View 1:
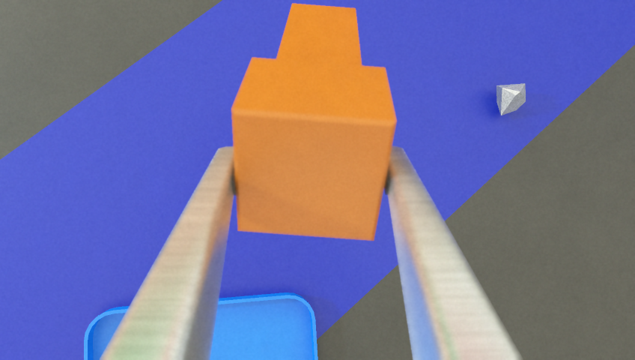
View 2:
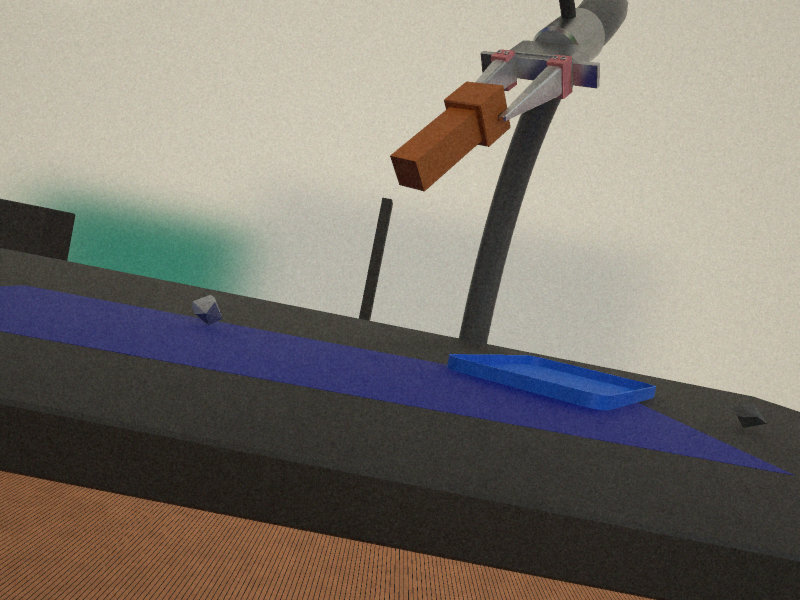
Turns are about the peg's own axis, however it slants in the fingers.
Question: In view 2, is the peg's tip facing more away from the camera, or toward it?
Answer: Toward

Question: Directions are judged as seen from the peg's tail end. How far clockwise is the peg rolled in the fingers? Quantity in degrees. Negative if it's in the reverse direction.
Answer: 3

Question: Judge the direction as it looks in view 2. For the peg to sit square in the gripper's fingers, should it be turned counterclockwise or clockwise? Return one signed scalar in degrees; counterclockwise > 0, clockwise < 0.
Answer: -3

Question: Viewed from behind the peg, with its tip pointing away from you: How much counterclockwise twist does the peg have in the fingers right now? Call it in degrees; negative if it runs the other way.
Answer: -3

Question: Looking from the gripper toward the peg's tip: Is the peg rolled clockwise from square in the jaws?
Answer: Yes
